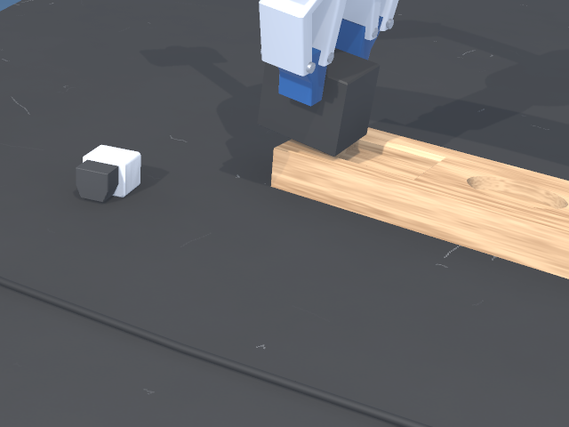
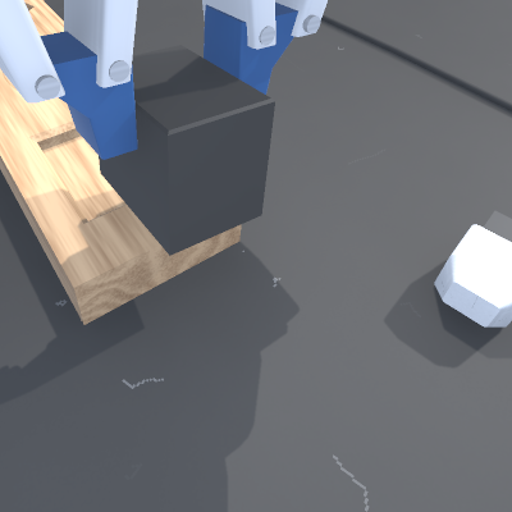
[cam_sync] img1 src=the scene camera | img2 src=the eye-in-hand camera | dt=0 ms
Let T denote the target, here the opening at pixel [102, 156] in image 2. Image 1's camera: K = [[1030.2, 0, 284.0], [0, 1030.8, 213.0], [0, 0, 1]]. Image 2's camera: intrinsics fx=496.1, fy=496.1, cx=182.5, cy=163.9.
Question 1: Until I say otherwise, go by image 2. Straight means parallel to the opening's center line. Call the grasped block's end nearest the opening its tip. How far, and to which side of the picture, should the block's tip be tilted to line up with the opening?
1.7° to the right
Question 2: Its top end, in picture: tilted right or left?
right
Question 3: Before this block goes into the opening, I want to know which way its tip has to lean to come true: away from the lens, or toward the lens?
Away from the lens
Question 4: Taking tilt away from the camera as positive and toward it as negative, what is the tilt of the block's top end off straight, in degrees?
+8.3°
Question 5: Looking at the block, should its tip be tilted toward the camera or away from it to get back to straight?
away
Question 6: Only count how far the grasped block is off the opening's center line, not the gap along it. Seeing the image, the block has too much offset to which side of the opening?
The right
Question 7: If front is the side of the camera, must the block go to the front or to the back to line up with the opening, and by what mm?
To the back, 26 mm.
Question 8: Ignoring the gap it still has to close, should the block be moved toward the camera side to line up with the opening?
No
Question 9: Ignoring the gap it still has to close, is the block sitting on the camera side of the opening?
Yes
